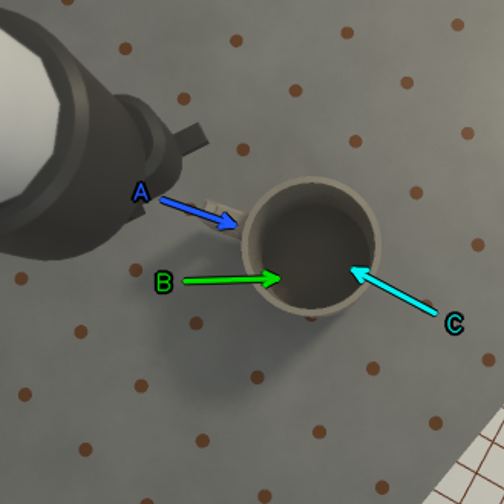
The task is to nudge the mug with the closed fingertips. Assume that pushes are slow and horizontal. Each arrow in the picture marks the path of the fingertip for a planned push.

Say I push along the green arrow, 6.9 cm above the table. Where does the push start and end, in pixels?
From (185, 281) to (276, 278)

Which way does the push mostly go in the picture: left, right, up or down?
right

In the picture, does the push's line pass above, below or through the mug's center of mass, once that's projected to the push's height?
Below it

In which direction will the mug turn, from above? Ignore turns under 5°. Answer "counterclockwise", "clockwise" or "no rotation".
counterclockwise
